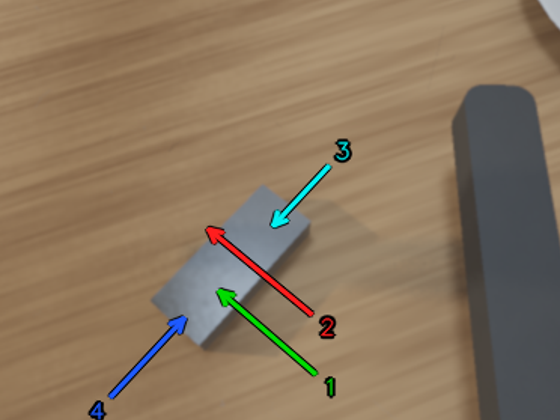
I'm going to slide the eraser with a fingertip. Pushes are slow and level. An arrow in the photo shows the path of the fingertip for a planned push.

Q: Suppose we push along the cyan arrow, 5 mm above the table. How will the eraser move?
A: It slides along with almost no turn.
